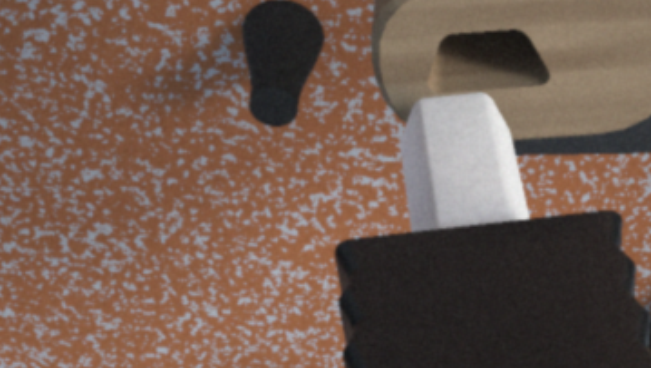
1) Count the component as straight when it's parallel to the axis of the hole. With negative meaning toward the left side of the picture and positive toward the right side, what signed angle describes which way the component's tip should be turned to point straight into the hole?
+7°

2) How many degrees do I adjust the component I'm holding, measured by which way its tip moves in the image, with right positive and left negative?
7°

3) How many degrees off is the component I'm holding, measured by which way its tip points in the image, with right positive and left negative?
-7°

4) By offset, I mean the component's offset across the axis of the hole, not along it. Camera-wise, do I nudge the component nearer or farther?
nearer

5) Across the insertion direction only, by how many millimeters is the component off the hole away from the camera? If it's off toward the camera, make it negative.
+2 mm

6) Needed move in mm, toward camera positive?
2 mm

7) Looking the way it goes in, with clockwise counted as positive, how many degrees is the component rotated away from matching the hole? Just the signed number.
+3

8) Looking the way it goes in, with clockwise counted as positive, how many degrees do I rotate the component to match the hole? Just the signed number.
-3

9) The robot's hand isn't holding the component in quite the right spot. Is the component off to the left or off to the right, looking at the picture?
It's off to the left.

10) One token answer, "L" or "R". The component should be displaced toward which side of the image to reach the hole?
R
